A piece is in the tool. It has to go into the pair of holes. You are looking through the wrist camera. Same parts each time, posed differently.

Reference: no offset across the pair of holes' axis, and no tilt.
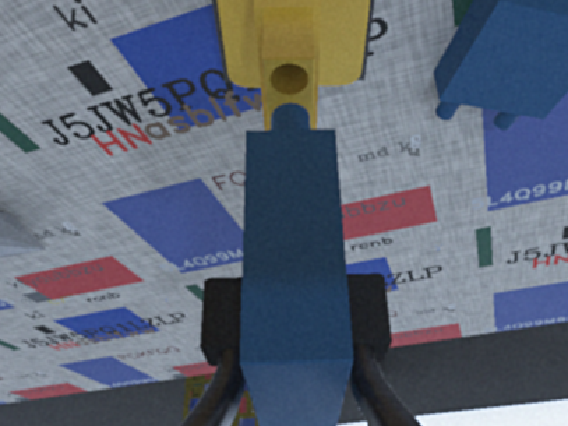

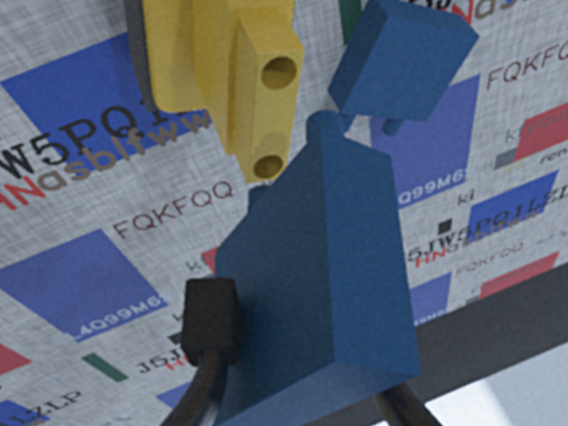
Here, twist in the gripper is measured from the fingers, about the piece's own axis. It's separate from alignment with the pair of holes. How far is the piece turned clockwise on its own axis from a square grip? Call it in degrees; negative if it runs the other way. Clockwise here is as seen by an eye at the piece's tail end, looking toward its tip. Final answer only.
31
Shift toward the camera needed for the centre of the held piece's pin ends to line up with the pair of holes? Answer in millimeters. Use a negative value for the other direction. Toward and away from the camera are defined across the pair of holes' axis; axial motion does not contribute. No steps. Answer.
-0.1
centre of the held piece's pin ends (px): (291, 160)
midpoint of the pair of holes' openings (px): (273, 124)

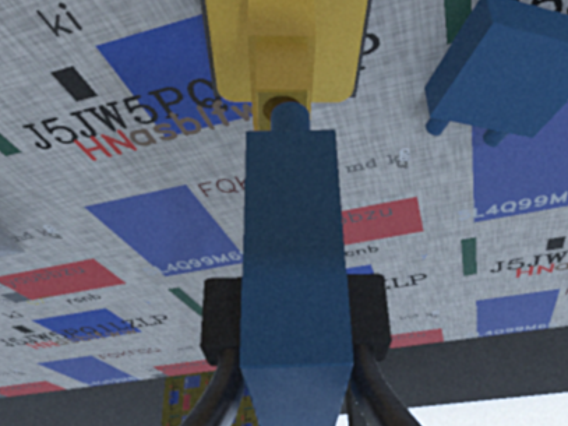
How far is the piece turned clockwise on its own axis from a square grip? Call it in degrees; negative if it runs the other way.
0
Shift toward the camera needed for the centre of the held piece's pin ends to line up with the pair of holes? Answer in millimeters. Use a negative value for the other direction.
-2.0
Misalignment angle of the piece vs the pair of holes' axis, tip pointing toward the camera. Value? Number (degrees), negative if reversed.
0
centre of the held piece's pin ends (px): (291, 158)
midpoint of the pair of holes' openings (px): (282, 154)

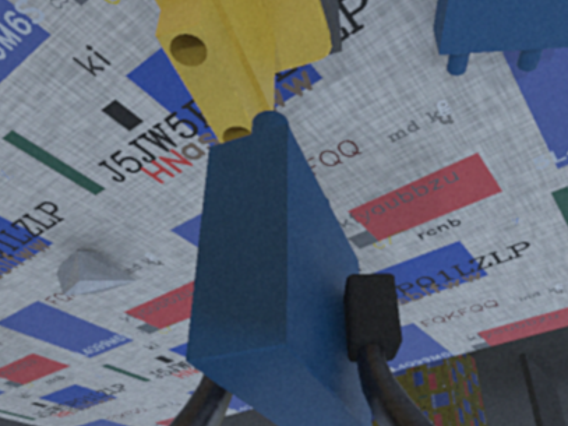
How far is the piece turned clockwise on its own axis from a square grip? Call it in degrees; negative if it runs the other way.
-20
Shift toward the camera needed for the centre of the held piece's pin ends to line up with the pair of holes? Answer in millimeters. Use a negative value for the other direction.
0.7
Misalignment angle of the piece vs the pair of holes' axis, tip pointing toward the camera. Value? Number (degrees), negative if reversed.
0
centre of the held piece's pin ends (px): (294, 166)
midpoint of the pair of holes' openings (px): (215, 98)

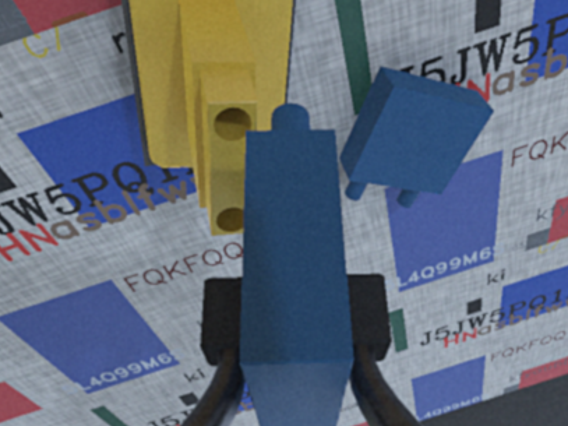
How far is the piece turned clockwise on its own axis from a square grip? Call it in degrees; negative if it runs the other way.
0
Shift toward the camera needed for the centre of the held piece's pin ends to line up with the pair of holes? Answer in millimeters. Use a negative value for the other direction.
-3.4
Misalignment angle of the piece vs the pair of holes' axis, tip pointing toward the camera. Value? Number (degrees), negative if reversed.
11
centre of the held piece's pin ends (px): (291, 160)
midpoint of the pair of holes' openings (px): (232, 176)

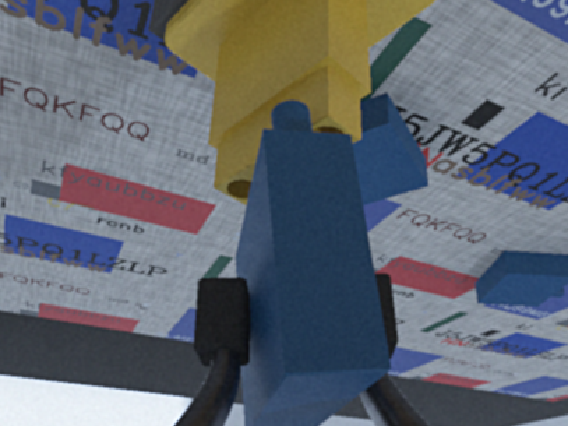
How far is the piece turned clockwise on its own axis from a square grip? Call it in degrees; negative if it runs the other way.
12
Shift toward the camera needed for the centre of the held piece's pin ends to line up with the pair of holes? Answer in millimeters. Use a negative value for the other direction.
-5.2
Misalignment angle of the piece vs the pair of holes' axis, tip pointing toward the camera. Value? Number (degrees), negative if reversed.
1
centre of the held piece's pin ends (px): (278, 155)
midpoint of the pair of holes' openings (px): (282, 166)

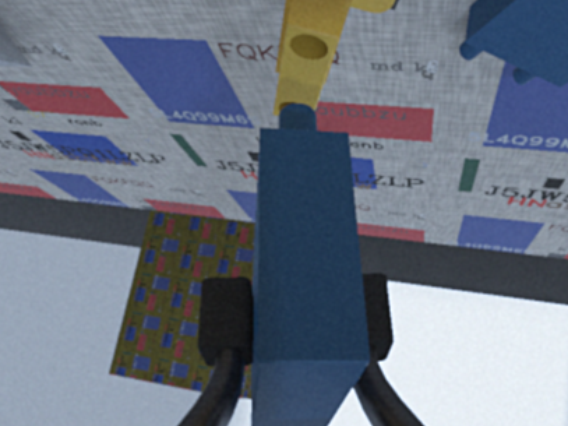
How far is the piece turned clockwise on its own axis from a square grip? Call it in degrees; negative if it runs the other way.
6
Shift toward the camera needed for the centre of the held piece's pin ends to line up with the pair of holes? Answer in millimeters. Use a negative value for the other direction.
-1.4
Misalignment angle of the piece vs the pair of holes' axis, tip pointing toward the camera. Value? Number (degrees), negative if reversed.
-18
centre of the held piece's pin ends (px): (291, 160)
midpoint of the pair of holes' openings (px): (300, 82)

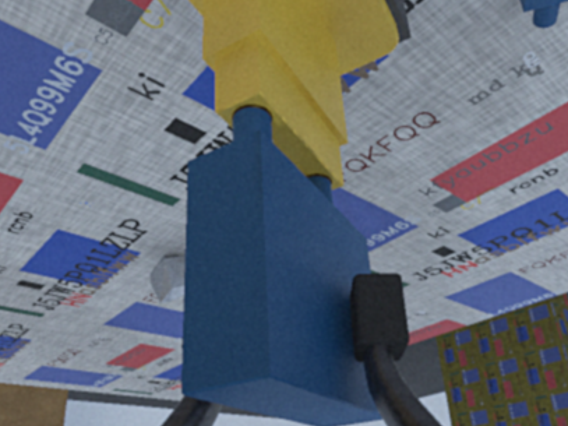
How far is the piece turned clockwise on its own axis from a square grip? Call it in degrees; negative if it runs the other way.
-29
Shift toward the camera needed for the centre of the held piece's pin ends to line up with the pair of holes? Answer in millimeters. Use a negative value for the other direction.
0.0
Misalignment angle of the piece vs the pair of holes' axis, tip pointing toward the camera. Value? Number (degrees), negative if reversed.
0
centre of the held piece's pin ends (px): (286, 154)
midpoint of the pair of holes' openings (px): (286, 154)
